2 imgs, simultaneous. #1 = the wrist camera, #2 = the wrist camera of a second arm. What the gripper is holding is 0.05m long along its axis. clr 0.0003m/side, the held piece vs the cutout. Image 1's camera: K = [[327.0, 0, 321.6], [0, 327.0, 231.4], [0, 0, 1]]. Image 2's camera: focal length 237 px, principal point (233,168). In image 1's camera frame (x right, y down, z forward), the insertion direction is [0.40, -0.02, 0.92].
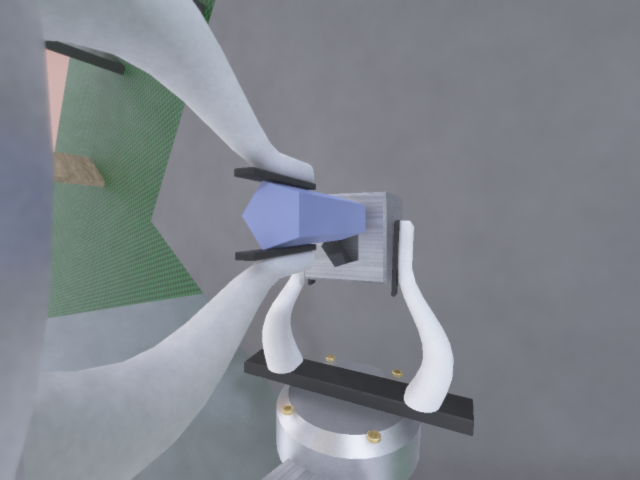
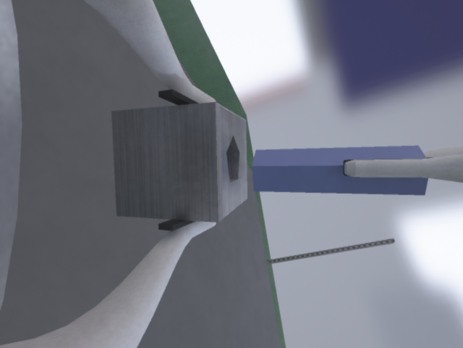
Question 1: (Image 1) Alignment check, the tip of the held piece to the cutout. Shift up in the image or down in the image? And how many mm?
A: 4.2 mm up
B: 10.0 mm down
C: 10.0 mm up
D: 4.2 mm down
B
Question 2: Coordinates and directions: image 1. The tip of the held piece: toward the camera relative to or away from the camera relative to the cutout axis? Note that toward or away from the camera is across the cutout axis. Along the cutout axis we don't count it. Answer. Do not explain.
Toward
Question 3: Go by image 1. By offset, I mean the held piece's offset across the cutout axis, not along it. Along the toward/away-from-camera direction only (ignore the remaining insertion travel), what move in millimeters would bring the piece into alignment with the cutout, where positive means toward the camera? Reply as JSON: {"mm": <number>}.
{"mm": -5.2}
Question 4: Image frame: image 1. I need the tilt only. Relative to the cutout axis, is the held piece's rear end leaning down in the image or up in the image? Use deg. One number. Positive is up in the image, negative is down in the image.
0
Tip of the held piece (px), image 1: (347,218)
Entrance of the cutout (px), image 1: (341,246)
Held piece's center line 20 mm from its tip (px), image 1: (325,217)
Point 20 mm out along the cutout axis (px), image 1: (319,250)
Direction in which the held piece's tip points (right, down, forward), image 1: [0.40, -0.02, 0.92]
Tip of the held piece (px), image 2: (256,171)
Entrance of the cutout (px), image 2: (233,160)
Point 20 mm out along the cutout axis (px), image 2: (297,159)
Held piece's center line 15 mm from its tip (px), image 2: (299,171)
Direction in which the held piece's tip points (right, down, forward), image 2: [-0.96, 0.00, 0.28]
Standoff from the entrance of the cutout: 5.3 mm
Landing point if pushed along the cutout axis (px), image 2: (241,171)
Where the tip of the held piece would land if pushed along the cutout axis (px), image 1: (352,218)
